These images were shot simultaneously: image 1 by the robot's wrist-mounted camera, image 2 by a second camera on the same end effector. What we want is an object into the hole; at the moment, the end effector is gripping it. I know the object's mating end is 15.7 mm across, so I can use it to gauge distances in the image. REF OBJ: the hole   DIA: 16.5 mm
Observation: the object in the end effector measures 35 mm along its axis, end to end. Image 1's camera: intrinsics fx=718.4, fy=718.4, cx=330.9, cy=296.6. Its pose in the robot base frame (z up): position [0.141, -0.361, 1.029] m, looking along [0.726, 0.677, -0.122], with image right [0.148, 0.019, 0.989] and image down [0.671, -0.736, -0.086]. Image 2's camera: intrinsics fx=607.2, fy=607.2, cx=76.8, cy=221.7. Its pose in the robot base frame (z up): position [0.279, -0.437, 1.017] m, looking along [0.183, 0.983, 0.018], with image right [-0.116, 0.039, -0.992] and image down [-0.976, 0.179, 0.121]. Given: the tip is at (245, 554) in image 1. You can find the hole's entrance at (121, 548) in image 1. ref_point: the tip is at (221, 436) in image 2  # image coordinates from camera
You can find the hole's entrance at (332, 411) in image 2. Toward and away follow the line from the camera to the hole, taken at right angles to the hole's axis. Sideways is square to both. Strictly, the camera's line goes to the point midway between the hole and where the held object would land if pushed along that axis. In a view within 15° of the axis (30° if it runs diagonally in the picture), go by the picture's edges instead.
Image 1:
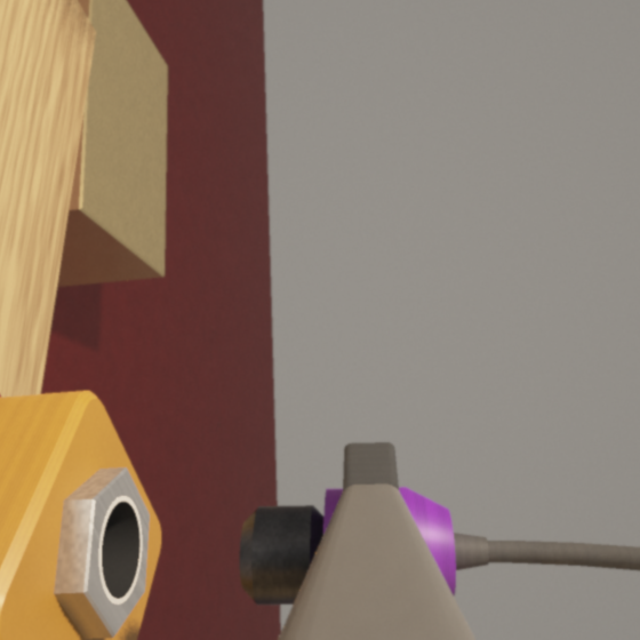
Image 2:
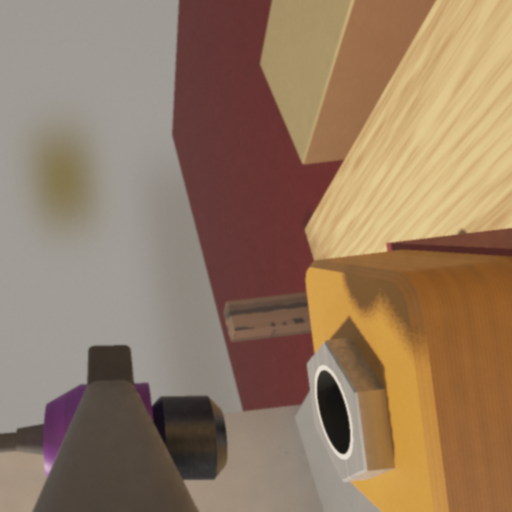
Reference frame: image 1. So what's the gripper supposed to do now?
Swing the object's tail end 5° to the near side, pivoting on its tip. Move the object 1.9 mm toward the top of the picture and 2.9 mm to the far side. Then guide it straight in.
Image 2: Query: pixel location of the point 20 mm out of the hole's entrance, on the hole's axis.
(233, 422)
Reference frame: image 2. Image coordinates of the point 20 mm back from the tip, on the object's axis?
(120, 438)
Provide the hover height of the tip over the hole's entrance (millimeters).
23.3
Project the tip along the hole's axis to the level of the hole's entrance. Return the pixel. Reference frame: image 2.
(340, 422)
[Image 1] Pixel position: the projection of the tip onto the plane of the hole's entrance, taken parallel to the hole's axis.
(114, 560)
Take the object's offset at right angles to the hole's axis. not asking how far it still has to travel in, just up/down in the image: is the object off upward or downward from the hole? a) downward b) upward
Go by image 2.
a
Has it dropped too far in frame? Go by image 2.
Yes
